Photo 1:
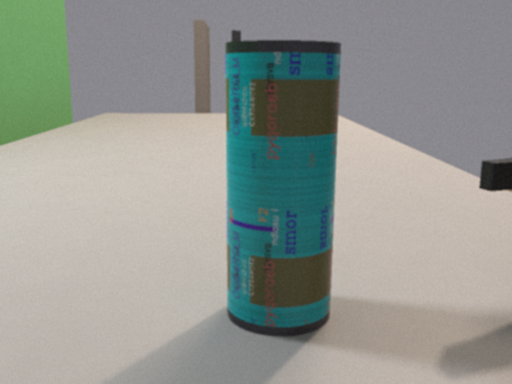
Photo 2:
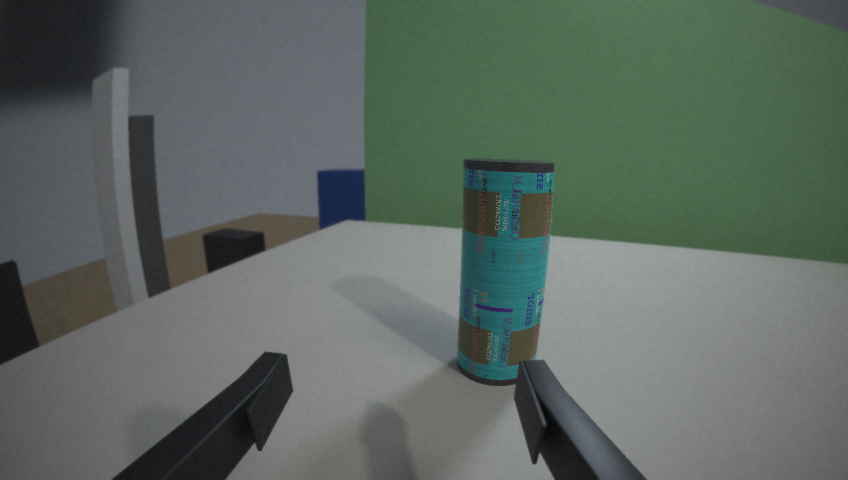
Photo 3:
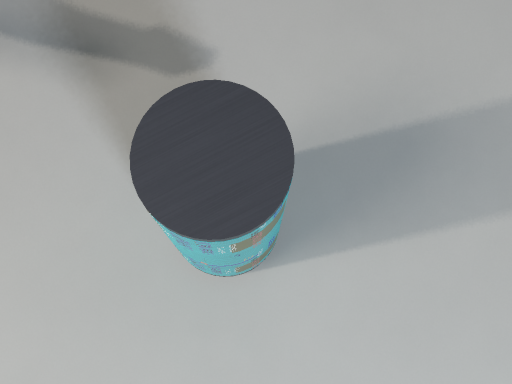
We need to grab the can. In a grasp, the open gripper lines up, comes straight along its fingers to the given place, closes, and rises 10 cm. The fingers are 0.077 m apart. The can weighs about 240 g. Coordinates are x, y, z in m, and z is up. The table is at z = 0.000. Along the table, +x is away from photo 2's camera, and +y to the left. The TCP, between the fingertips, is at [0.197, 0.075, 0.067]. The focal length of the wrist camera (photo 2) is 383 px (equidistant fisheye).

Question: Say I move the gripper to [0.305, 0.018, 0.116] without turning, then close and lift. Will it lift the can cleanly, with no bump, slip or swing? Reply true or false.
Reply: true

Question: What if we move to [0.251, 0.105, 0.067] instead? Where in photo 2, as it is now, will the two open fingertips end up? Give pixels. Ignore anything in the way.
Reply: [267, 307] and [425, 313]

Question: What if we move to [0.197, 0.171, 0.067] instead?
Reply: [100, 343] and [240, 370]

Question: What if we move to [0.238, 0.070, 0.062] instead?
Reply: [329, 331] and [505, 334]

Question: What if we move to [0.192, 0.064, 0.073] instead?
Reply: [314, 369] and [552, 372]

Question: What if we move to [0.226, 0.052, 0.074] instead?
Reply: [366, 322] and [558, 322]

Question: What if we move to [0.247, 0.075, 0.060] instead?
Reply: [325, 327] and [491, 331]
